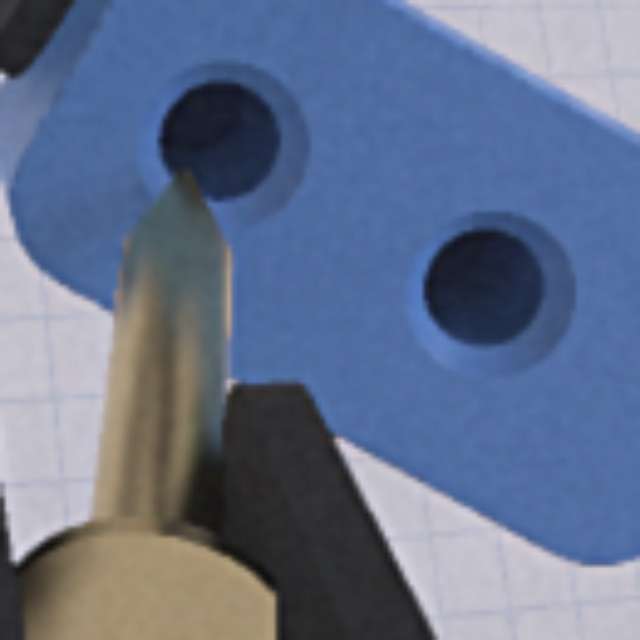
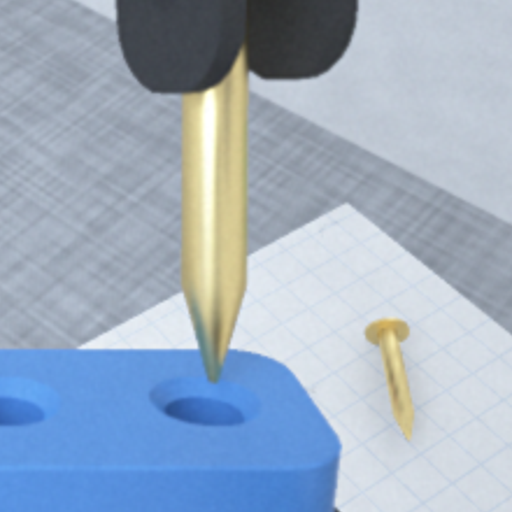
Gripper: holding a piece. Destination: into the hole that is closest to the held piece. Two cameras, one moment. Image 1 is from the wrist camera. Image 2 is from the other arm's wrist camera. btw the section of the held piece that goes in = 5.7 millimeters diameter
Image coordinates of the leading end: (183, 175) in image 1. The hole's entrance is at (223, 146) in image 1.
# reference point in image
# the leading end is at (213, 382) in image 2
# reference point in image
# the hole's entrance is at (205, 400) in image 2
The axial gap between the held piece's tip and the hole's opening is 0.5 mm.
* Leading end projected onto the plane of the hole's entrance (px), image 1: (182, 173)
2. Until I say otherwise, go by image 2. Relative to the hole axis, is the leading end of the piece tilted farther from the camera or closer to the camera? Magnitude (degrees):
Closer, 19°
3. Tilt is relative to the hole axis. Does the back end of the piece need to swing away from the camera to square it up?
No
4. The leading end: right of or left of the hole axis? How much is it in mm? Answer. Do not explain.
Right, 0.6 mm
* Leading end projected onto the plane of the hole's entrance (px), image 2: (212, 387)
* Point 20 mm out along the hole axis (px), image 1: (294, 246)
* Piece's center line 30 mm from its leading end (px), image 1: (155, 534)
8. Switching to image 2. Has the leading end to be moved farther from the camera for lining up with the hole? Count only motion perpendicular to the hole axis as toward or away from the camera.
No
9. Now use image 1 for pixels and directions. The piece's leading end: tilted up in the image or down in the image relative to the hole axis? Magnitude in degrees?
Up, 17°
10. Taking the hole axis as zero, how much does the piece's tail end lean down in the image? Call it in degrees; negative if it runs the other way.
17
